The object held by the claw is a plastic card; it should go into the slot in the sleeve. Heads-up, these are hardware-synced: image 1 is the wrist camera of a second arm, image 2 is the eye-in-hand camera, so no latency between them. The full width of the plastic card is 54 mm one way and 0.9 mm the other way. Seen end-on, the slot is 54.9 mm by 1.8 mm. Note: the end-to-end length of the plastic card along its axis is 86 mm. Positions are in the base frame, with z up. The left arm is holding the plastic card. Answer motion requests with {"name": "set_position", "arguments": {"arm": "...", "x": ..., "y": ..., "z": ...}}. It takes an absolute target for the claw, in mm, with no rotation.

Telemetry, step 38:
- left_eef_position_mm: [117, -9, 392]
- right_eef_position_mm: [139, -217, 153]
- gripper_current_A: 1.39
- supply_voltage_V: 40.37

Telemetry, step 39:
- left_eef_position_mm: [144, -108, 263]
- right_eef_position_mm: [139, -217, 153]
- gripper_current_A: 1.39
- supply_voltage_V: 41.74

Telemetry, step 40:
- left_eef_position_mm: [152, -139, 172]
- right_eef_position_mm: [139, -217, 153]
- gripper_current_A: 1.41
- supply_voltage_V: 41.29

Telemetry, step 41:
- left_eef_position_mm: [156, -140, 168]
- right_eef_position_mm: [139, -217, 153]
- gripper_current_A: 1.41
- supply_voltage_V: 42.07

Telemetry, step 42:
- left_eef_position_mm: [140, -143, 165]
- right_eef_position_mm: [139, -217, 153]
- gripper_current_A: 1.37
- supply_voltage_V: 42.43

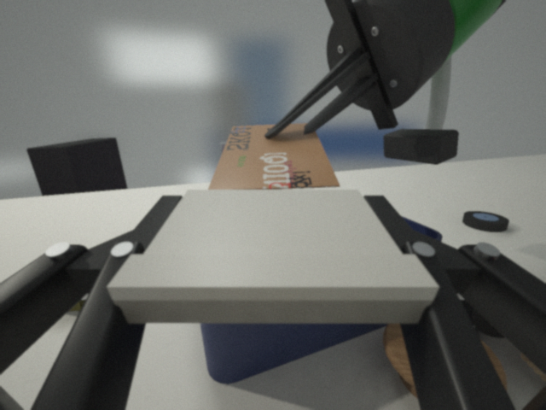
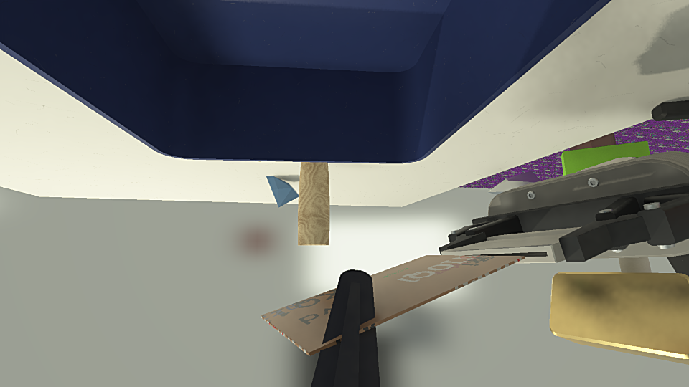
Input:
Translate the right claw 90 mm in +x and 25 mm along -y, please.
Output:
{"name": "set_position", "arguments": {"arm": "right", "x": 229, "y": -242, "z": 153}}
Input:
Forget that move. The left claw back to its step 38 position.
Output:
{"name": "set_position", "arguments": {"arm": "left", "x": 117, "y": -9, "z": 392}}
